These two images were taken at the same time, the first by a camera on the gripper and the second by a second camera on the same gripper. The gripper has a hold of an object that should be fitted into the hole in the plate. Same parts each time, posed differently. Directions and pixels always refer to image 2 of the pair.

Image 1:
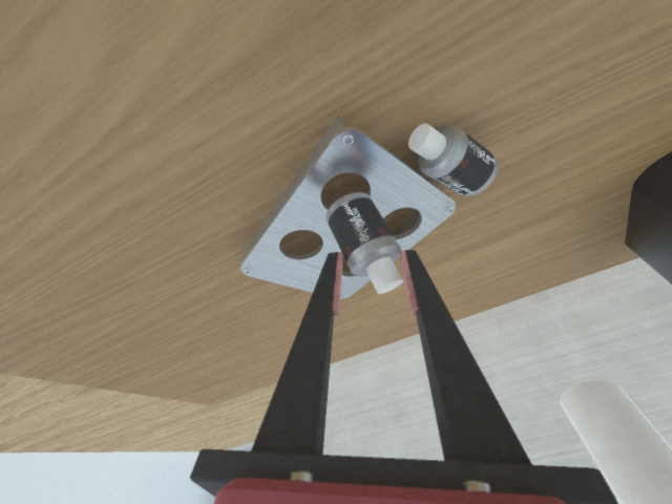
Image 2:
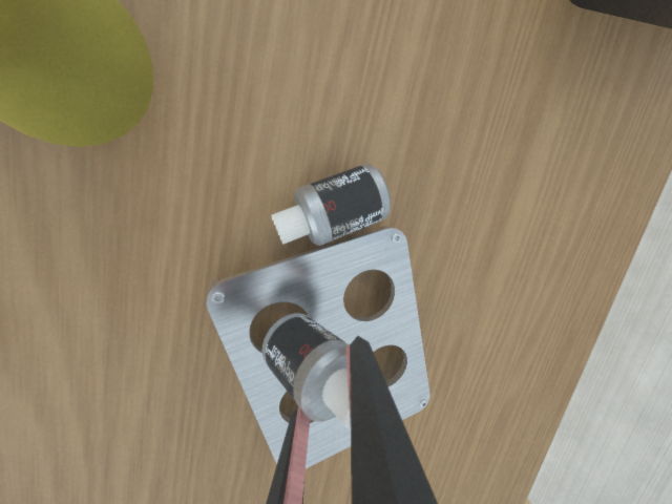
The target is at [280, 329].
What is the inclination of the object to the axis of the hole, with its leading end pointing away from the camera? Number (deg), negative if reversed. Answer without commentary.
0

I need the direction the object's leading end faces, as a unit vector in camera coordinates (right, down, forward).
[-0.59, -0.17, 0.79]

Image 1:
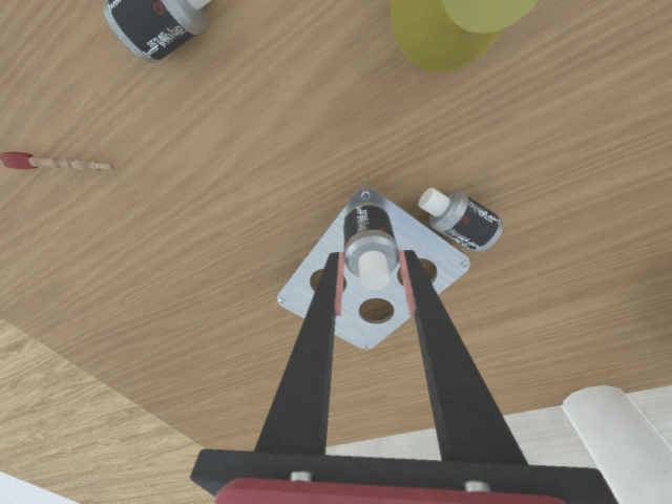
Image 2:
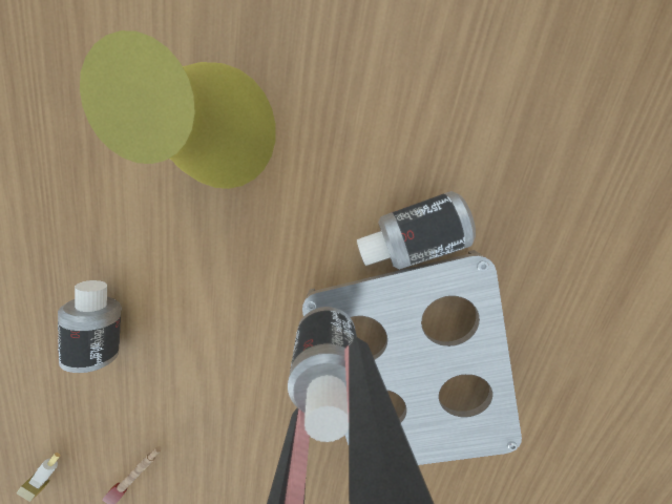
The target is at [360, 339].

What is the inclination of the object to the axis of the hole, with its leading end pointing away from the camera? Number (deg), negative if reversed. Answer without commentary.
0

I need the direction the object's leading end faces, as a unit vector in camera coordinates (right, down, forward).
[-0.04, -0.27, 0.96]

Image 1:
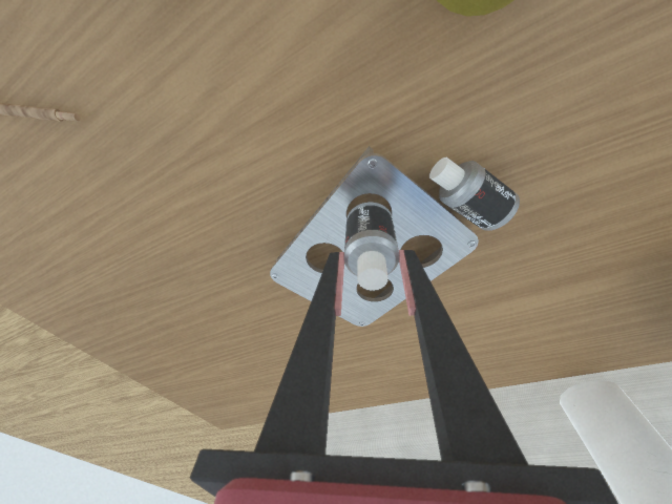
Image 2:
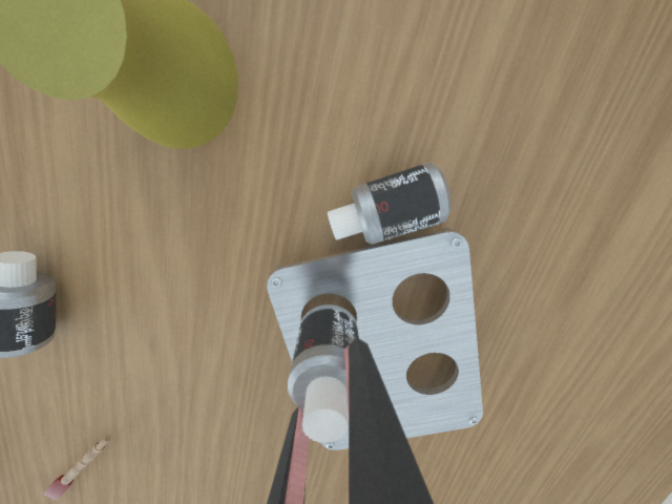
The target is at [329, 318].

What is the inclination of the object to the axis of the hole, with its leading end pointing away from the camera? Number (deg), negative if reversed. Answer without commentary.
0

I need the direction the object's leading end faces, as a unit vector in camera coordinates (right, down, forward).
[0.00, -0.31, 0.95]

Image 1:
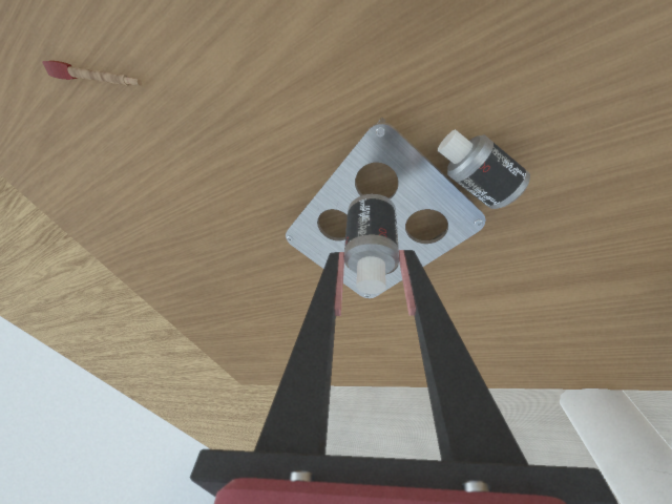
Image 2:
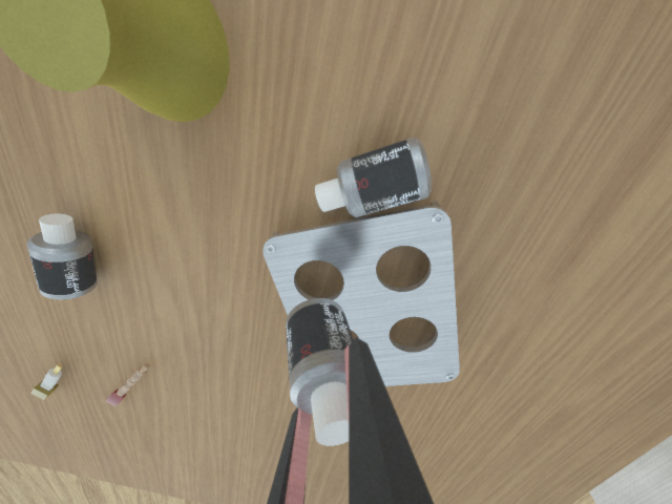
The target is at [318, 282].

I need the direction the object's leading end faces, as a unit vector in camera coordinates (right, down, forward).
[-0.20, -0.48, 0.85]
